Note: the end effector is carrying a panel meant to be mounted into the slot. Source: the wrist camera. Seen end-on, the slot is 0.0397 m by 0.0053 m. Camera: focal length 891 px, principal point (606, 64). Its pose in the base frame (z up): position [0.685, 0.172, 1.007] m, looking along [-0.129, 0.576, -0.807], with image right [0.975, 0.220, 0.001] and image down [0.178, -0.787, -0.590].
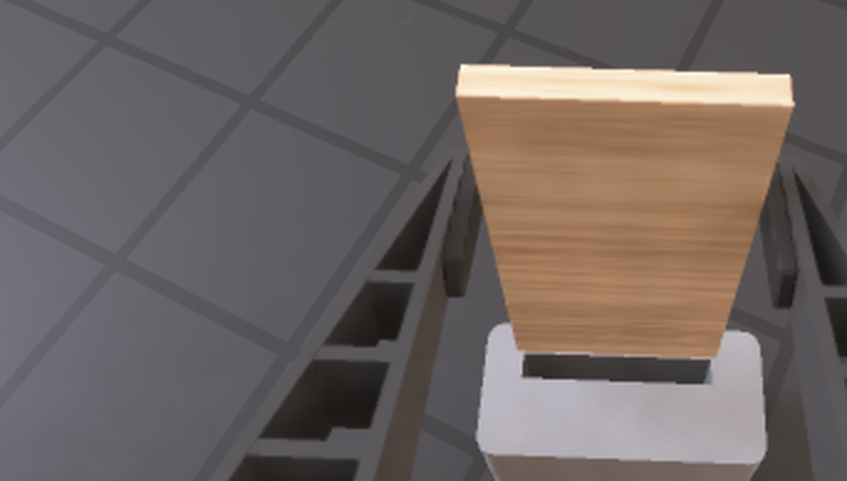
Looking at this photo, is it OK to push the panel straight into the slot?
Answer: Yes. It's lined up and straight, so guide it straight in.
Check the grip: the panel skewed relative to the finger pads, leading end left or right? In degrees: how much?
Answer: 0°
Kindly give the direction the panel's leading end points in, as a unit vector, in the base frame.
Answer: [0.00, 0.00, -1.00]
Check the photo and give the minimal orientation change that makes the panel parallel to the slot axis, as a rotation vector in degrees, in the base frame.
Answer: [0, 0, 0]
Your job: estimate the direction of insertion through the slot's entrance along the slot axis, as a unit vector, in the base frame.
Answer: [0.00, 0.00, -1.00]
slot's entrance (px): (616, 368)
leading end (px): (616, 343)
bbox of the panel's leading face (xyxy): [517, 329, 716, 358]
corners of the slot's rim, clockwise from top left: (523, 352), (711, 359), (711, 385), (521, 377)
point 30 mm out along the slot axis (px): (618, 316)
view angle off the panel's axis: 19°
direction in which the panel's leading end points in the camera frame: [0.00, 0.59, 0.81]
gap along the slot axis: 14.6 mm
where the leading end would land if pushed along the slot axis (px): (616, 367)
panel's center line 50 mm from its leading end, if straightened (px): (620, 232)
